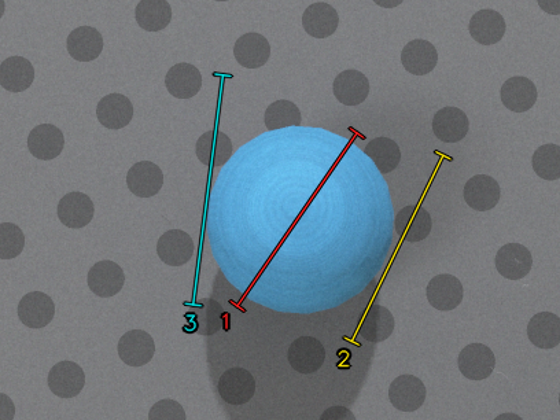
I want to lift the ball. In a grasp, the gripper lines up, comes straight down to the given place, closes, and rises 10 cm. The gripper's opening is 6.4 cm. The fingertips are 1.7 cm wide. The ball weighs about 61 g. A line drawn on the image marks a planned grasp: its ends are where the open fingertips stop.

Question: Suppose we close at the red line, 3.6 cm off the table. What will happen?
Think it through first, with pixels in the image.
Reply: Open fingertips: (237, 305) and (356, 133)
Way in: clear.
The fingers overlap it by 2.2 cm from their tips.
Width at the pads: 5.5 cm
Once gripped, the pads press on it about 10° from head-on.
Weight: about 61 g
Center of mass: (300, 220), 0.0 cm horizontally from the middle of where it's gripped
The pads can hold that.
Answer: It's held firmly, and lifts cleanly.
